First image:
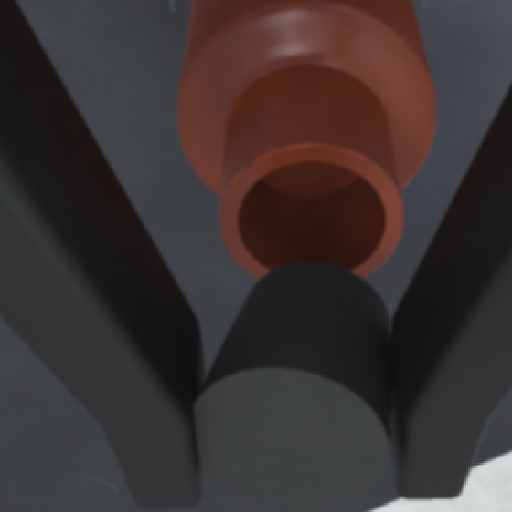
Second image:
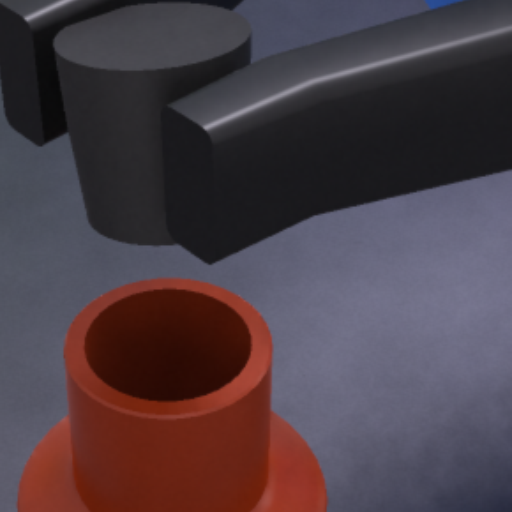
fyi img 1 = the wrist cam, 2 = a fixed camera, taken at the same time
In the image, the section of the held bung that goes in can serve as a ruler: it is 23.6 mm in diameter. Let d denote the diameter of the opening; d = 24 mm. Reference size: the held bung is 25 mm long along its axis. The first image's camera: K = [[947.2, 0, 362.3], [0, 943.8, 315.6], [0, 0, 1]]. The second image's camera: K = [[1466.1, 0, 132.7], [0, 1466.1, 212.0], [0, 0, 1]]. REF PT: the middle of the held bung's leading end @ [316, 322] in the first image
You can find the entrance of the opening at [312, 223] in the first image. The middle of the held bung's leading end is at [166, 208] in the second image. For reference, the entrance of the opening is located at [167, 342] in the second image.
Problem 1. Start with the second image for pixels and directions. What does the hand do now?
Tilt the held bung's rear end 3 degrees to the right and 11 degrees nearer to the camera, pivoting on its leading end. Then slide it straight in.
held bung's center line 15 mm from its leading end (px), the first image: [300, 392]
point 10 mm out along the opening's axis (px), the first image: [313, 262]
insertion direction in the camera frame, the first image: [-0.06, -0.68, 0.73]
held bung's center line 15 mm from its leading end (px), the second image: [157, 104]
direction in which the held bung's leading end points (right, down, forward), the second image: [0.08, 0.89, 0.44]
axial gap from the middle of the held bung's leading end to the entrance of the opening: 23.8 mm
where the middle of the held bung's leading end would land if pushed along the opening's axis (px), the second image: [169, 342]
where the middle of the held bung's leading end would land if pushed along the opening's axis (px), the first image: [312, 222]
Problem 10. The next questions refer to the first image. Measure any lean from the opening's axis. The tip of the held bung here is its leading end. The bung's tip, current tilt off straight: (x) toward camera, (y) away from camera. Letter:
y
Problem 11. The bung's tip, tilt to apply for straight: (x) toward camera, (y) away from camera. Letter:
x
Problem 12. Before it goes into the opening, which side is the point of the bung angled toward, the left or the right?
It's angled toward the right.
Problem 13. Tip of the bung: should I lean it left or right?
Left.
